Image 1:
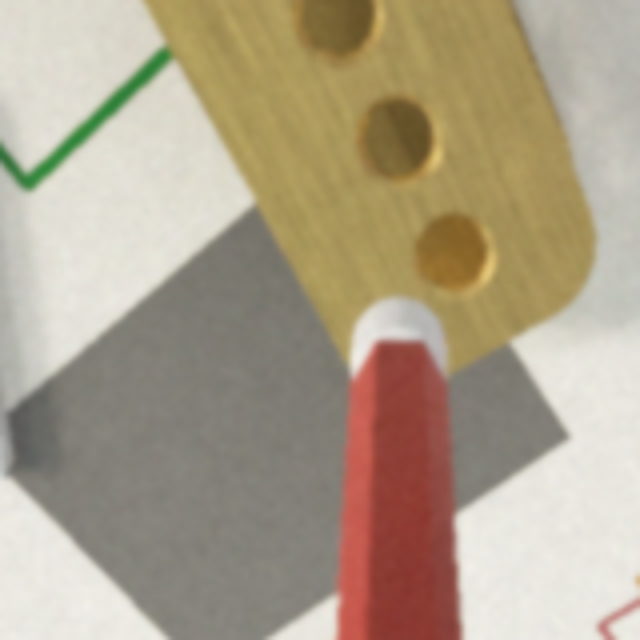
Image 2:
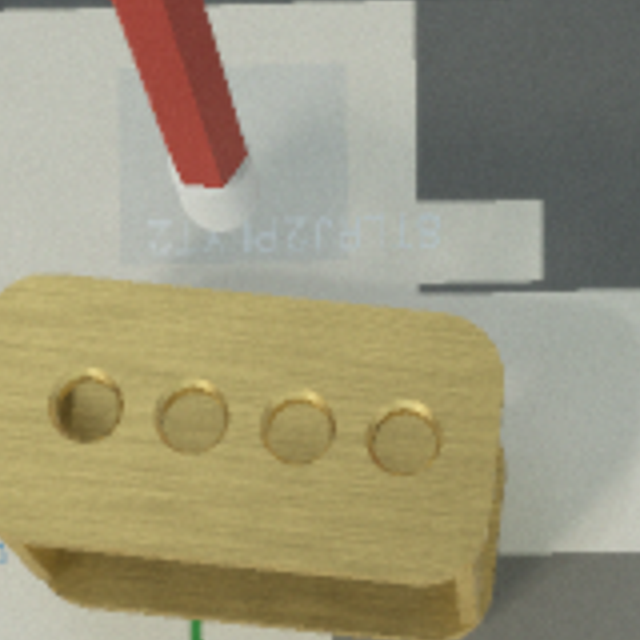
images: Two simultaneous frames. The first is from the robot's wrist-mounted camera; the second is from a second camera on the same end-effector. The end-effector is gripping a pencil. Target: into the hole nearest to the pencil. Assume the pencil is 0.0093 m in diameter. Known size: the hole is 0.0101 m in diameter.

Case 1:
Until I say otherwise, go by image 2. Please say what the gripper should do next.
It's lined up and straight, so slide it straight in.
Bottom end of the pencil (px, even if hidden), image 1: (399, 342)
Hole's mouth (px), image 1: (399, 143)
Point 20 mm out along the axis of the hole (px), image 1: (399, 185)
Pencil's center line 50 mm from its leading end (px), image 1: (399, 595)
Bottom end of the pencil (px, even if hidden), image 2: (221, 195)
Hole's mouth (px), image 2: (297, 427)
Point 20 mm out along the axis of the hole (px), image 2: (281, 376)
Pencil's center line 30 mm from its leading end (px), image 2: (172, 45)
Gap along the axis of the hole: 73.2 mm
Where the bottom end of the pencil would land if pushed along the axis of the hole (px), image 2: (297, 427)
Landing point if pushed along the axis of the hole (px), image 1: (399, 143)
